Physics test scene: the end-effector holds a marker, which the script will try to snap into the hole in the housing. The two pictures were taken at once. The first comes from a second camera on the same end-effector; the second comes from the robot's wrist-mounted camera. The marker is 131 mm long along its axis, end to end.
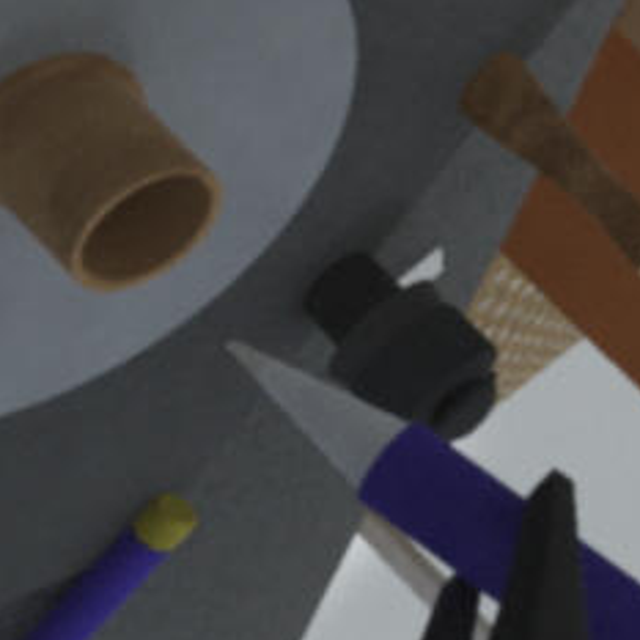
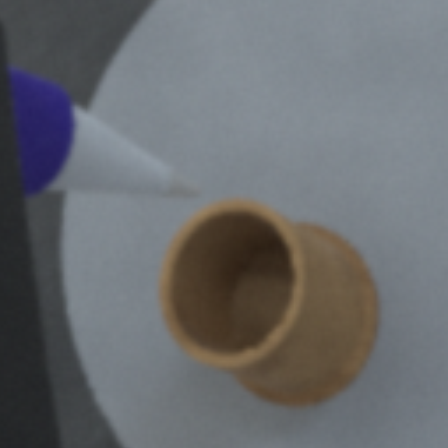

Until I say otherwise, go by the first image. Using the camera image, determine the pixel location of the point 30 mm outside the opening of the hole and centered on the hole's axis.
[283, 367]
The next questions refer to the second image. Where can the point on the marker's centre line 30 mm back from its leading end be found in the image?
[49, 143]
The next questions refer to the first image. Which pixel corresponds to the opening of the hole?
[151, 231]
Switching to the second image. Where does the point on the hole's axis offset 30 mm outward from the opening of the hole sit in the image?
[122, 228]
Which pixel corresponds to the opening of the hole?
[228, 280]
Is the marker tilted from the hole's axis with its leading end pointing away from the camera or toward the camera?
toward
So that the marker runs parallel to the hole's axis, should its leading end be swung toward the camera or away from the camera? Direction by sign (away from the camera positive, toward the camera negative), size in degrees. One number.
7
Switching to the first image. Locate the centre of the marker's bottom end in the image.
[231, 343]
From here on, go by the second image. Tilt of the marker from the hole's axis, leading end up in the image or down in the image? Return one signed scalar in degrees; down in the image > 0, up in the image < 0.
-7
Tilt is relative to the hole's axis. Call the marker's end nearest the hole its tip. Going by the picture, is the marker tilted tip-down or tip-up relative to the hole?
tip-up
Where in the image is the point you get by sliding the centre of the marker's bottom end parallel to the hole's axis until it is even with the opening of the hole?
[256, 226]
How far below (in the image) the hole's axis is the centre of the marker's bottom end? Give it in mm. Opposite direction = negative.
-9
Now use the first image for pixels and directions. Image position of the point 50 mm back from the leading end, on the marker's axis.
[478, 525]
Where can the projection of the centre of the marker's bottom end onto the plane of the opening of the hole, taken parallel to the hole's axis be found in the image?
[154, 264]
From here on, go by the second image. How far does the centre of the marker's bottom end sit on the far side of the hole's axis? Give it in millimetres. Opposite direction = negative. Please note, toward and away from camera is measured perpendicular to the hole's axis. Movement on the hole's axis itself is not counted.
-1
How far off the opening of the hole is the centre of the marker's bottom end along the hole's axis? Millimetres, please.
18 mm
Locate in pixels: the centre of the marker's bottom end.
[197, 193]
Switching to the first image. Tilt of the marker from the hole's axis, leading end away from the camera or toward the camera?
away
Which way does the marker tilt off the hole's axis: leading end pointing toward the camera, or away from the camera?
away
